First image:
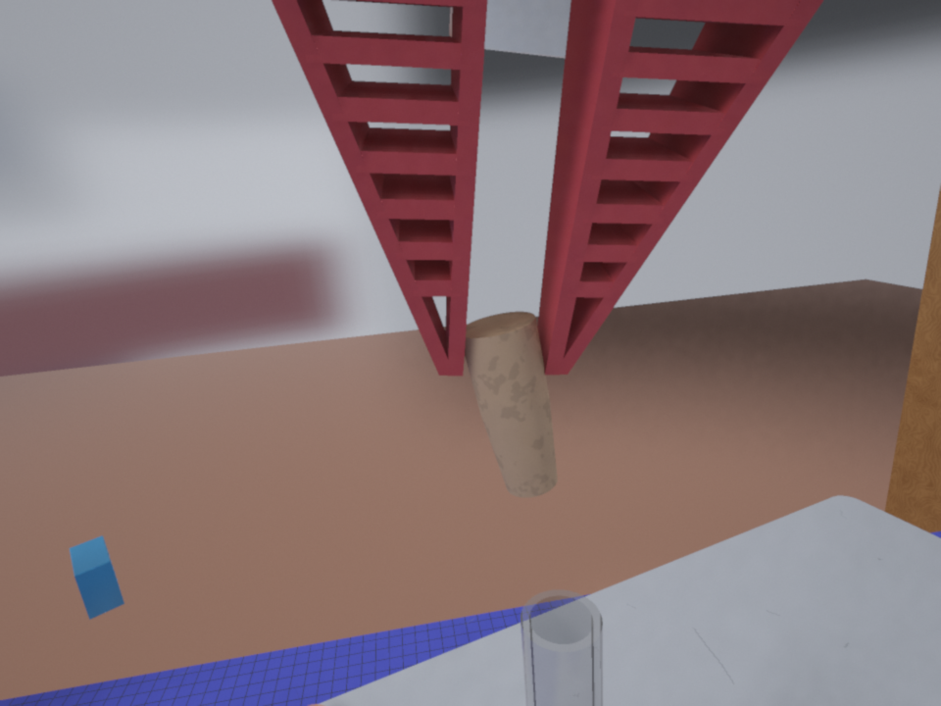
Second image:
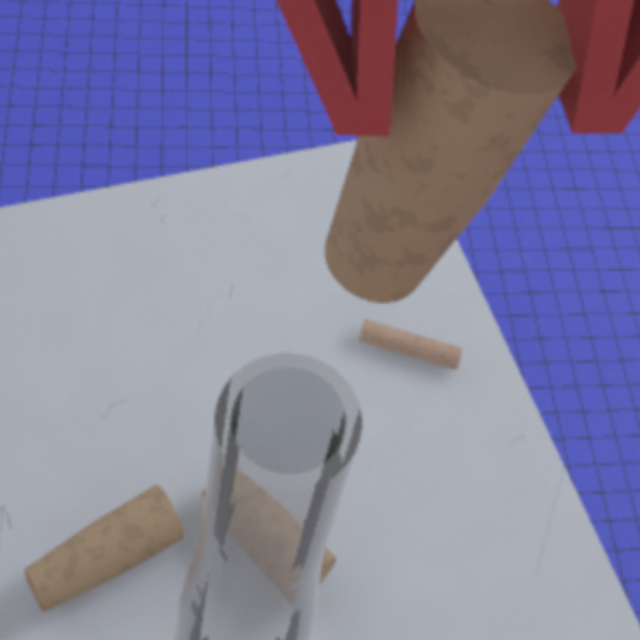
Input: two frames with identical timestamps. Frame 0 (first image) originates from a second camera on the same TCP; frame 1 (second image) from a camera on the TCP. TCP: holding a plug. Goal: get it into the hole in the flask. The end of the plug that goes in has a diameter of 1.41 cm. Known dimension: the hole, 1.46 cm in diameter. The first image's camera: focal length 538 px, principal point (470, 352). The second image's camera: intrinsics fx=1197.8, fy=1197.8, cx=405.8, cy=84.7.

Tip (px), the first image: (531, 482)
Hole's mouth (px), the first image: (561, 618)
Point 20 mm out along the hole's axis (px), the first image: (558, 545)
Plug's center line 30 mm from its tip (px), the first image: (502, 350)
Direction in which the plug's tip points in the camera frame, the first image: [0.22, 0.92, 0.31]
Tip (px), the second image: (374, 258)
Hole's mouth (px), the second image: (289, 419)
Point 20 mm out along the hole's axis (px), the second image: (306, 338)
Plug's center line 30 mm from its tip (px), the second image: (475, 69)
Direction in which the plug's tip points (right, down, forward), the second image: [-0.32, 0.65, 0.69]
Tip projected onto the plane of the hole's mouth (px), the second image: (330, 419)
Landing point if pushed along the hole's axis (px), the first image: (538, 622)
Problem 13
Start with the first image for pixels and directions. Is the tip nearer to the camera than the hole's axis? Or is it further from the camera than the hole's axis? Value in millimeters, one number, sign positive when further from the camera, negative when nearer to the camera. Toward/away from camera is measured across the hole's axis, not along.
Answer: -1.2
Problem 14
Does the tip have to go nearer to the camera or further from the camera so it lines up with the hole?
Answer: Further
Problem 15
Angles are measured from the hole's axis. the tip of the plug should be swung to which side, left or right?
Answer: left
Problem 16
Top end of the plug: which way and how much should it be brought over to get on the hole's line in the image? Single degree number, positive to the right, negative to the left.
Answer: 8°
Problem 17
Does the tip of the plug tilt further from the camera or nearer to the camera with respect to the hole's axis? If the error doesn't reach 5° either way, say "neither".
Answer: neither
